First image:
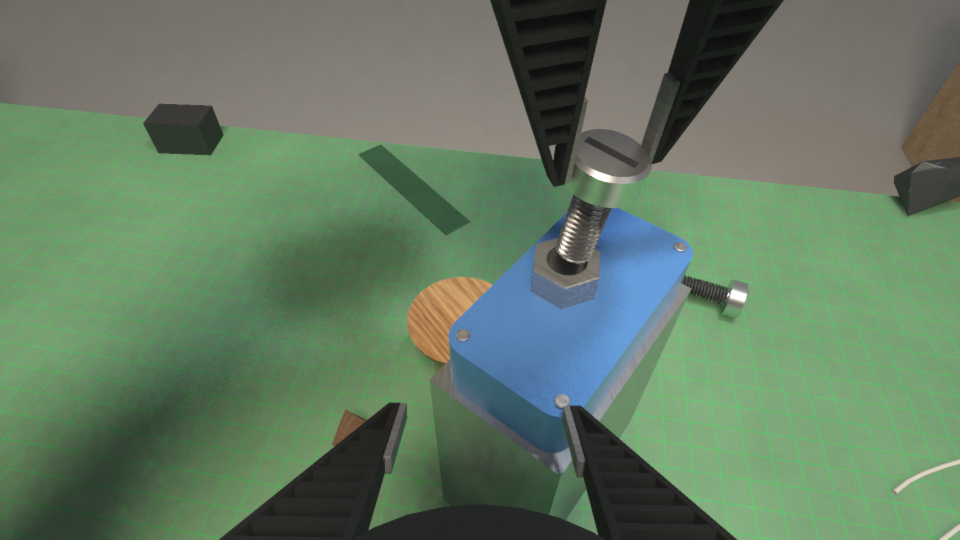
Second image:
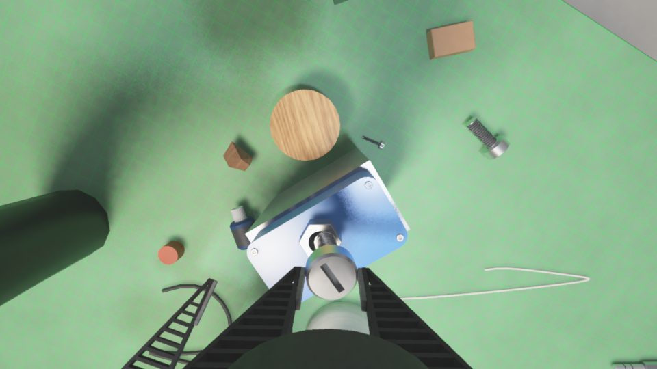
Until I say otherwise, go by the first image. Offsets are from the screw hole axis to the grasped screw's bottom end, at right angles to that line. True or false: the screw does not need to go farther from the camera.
True
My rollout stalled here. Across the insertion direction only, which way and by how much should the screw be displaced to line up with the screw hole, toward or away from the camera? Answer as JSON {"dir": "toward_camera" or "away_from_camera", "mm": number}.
{"dir": "toward_camera", "mm": 2.7}
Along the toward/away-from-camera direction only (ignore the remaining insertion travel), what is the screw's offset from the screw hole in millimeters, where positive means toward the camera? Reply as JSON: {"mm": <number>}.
{"mm": -2.7}
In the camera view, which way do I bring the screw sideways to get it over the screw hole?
To the left
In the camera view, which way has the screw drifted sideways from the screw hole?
To the right
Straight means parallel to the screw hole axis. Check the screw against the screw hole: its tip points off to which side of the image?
Left
